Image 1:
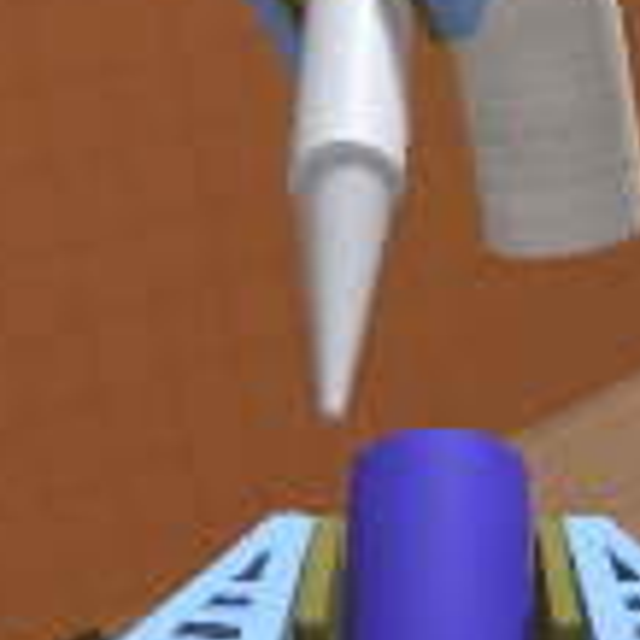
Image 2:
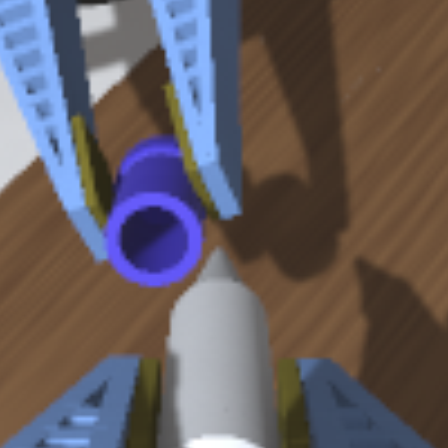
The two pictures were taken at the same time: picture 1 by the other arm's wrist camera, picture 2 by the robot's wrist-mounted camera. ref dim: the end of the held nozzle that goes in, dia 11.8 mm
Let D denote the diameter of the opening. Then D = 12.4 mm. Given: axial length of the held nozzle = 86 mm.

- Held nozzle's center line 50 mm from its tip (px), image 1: [352, 88]
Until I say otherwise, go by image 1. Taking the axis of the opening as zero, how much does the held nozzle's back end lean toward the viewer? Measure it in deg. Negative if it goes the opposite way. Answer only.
-1
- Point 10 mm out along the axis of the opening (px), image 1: [439, 396]
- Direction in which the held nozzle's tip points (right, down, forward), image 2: [0.00, -0.02, 1.00]
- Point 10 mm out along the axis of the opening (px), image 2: [150, 255]
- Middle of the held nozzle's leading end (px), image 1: [331, 417]
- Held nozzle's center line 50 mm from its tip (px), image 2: [218, 367]
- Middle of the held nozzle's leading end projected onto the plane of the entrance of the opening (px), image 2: [219, 239]
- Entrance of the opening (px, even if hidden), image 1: [438, 478]
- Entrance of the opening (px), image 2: [153, 239]
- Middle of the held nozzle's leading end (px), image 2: [219, 255]
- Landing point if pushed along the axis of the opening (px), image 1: [327, 498]
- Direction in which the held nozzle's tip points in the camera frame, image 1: [-0.01, 0.62, -0.79]
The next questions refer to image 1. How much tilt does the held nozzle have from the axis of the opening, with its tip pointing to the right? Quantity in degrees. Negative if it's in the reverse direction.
0
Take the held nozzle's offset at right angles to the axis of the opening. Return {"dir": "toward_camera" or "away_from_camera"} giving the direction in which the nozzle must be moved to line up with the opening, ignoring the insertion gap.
{"dir": "toward_camera"}
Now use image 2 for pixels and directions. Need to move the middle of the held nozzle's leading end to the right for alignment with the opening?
No
